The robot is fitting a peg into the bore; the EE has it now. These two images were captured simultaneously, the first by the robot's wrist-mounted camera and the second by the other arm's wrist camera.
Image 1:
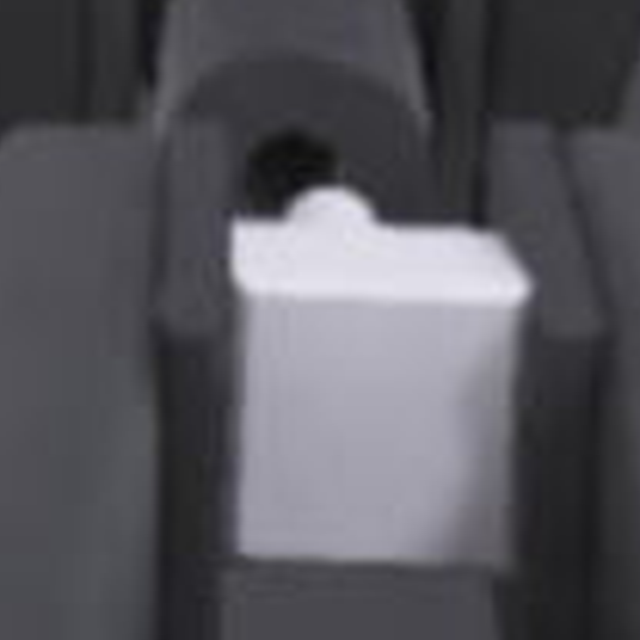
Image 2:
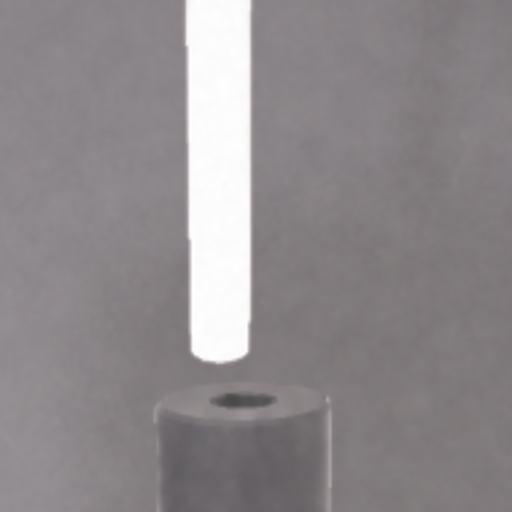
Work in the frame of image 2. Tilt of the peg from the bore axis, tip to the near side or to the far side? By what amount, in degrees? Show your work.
If it were straight, the peg would be seen about 79° from end-on
It's seen about 68° from end-on
Its tail end leans 79 - 68 = 11° to the near side, so its tip points to the far side
So: far side, 11°

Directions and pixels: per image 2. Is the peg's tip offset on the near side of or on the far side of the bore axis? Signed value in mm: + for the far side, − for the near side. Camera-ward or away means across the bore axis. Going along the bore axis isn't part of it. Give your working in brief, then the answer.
Image 2: tip at (220, 352), bore at (243, 400)
Image 1: tip at (329, 234), bore at (293, 183)
Let g be the gap along the axis, d the offset away from image 2's camera, and s the offset to the right in image 2
s ≈ -1.7 mm
In image 2 it looks 3.6 mm out along the axis: 0.97 g + 0.23 d = 3.6
In image 1 it looks 2.4 mm out along the axis: 0.29 g + 0.95 d - 0.12 s = 2.4
Solving: g = 3.4 mm, d = 1.3 mm
So: 1.3

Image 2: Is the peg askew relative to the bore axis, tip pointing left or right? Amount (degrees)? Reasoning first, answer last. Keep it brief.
Tip at (220, 352)
20 mm back along its center line: (219, 83)
If it were straight, that would be at (217, 75)
The difference has a component of 2.0 px right
At about 14.18 px/mm, that's 2.0 / 14.18 = 0.1 mm
Its tail end leans asin(0.1 / 20) = 0° that way
So: 0°

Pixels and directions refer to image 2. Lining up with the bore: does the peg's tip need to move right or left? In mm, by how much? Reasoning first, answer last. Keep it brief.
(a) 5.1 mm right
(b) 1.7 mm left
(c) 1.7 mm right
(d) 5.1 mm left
Tip at (220, 352), bore at (243, 400)
Gap along the axis ≈ 3.4 mm
Pushed straight in, it lands at (220, 396)
Its miss has a component of 22.5 px left
Scale that way ≈ 13.17 px/mm
Offset = 22.5 / 13.17 = 1.7 mm
So: c
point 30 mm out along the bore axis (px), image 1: (304, 408)
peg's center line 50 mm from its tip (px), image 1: (375, 425)
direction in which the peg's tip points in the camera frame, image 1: [-0.01, -0.08, 1.00]
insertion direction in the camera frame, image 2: [0.02, 0.94, 0.34]
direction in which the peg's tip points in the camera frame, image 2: [0.02, 0.86, 0.51]
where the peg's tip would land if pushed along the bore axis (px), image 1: (327, 212)
